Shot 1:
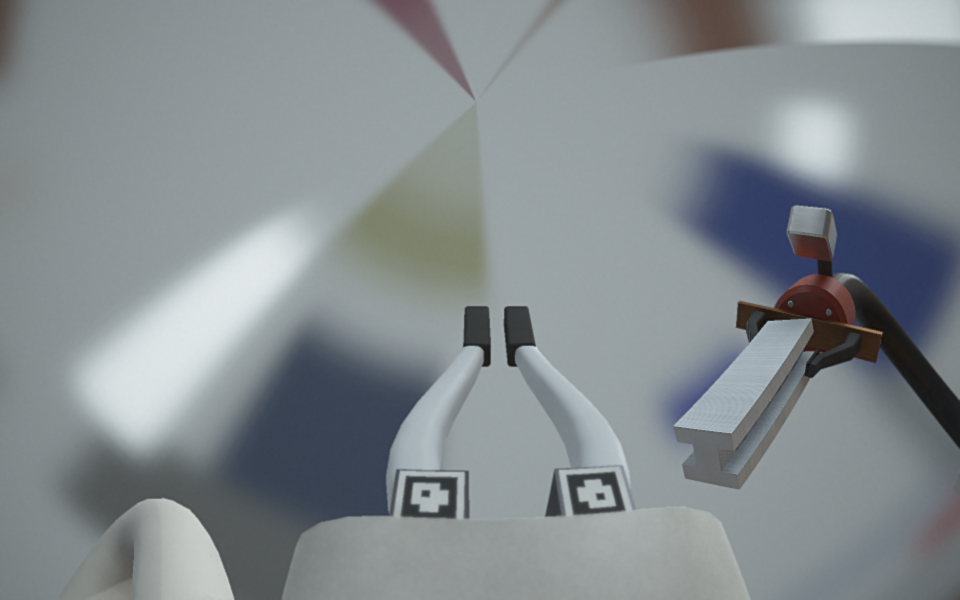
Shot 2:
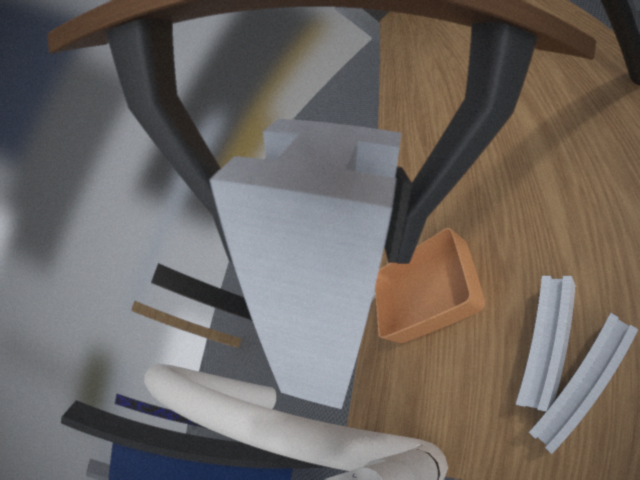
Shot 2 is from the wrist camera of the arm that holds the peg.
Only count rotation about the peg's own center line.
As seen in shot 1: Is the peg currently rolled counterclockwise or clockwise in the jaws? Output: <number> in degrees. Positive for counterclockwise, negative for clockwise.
16
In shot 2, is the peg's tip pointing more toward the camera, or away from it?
away
